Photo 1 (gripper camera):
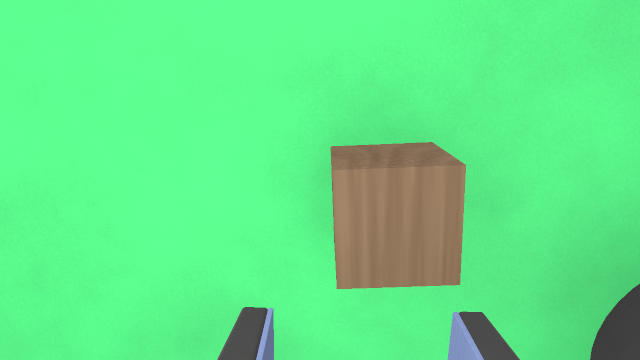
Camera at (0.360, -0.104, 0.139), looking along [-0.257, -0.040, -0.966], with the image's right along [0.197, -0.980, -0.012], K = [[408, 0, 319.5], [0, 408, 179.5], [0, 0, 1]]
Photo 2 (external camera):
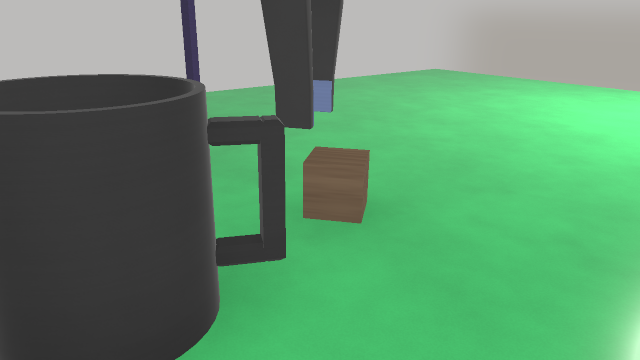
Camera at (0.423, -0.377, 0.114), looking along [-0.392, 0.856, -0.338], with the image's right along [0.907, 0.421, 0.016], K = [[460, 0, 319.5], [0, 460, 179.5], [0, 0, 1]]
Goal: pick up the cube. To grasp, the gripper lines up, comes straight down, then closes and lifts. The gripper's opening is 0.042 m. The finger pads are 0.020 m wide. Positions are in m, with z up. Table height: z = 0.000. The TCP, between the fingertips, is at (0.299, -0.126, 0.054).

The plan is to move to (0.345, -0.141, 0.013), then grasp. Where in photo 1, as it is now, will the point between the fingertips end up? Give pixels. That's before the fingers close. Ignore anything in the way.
(429, 143)

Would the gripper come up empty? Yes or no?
Yes
